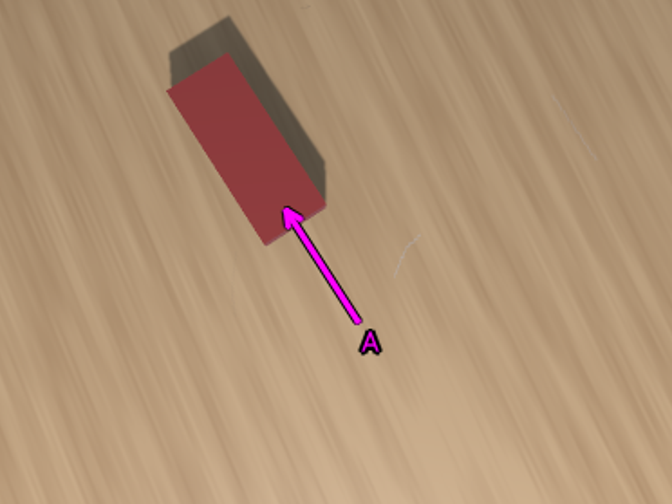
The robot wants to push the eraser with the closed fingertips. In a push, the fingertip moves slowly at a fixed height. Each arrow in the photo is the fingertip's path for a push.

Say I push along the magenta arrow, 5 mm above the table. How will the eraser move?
It slides along with almost no turn.
